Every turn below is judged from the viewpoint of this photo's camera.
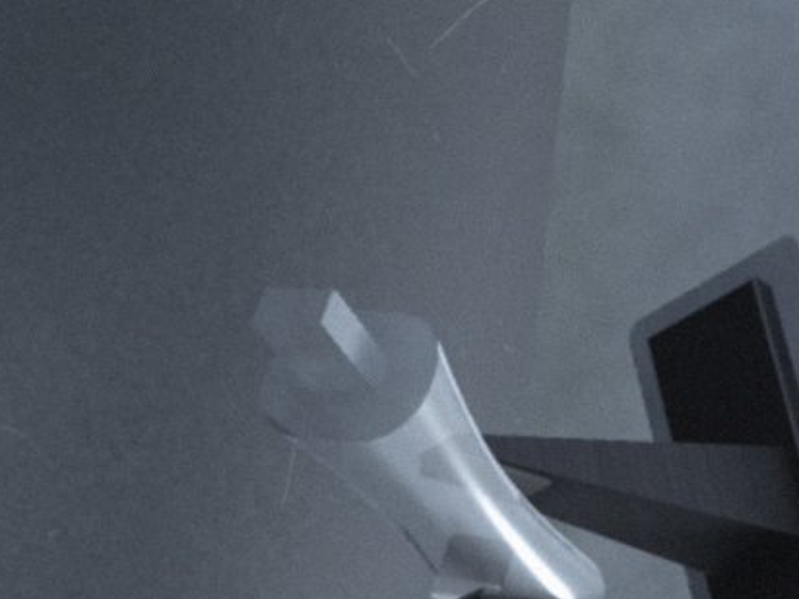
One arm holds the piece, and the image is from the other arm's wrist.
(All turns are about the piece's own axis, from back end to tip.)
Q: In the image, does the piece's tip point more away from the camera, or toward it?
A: toward
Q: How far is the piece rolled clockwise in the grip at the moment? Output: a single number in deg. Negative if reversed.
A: +26
